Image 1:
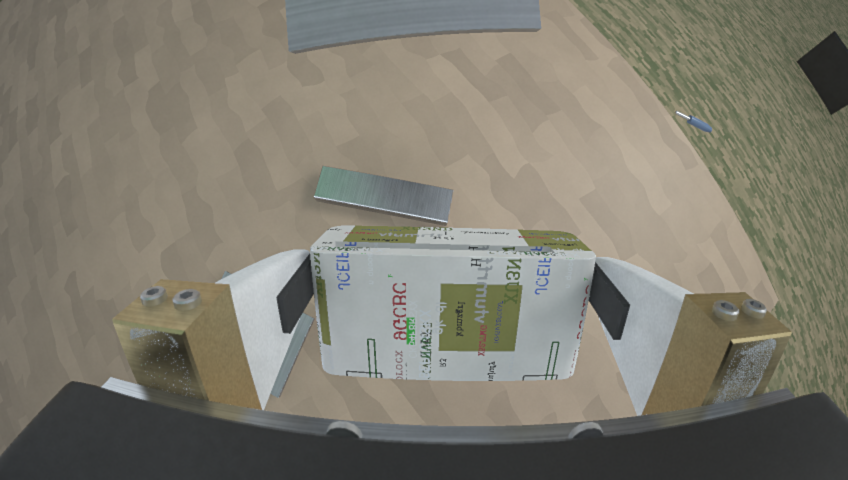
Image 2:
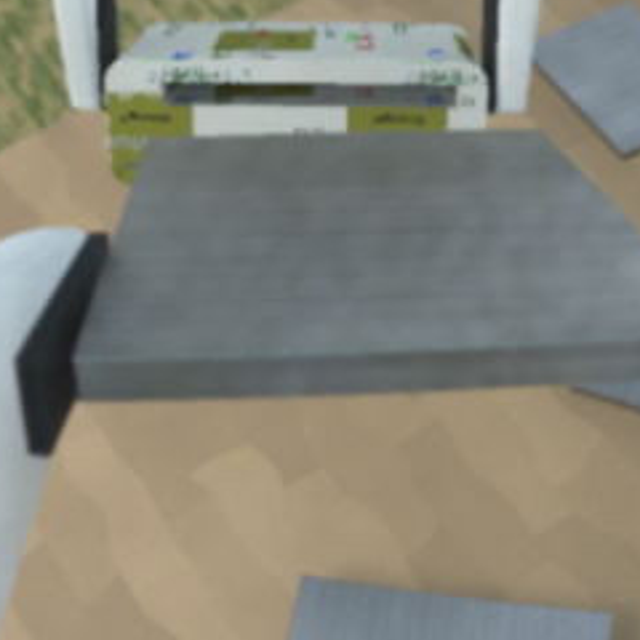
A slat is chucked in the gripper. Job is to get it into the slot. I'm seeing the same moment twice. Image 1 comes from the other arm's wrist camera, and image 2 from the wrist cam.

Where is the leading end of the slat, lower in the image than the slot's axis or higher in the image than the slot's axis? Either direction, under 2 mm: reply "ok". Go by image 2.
higher

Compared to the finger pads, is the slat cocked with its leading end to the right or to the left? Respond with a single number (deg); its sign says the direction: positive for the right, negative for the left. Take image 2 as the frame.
-5

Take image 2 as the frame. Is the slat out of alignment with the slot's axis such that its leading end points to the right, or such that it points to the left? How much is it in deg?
5° left

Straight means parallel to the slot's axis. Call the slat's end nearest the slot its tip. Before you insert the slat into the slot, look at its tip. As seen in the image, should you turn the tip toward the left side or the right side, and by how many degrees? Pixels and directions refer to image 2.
The right side, 5 degrees

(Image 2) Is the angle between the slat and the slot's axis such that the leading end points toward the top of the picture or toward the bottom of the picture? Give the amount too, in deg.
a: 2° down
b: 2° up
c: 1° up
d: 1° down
a

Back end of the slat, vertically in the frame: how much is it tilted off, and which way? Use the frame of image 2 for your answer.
2°, up

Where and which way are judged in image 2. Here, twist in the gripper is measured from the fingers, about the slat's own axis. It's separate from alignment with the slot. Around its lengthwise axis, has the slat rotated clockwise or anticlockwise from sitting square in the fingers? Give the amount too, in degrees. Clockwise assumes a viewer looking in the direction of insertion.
1° anticlockwise

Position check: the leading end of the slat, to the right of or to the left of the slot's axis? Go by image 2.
right

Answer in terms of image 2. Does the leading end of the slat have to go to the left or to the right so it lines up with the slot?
left
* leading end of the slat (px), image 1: (413, 35)
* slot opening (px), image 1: (443, 246)
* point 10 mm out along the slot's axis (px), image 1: (444, 213)
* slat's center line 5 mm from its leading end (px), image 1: (411, 17)
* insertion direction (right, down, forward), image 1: [-0.02, 0.95, 0.31]
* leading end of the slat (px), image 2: (347, 145)
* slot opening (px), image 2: (309, 94)
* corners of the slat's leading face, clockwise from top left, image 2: (148, 137), (539, 128), (538, 156), (150, 165)
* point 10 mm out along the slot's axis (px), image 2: (307, 107)
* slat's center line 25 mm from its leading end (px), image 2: (362, 193)
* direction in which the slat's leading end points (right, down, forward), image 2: [-0.06, -0.34, 0.94]
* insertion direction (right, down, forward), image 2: [0.04, -0.38, 0.92]
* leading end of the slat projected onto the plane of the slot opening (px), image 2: (350, 63)
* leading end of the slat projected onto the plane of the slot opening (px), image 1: (411, 253)
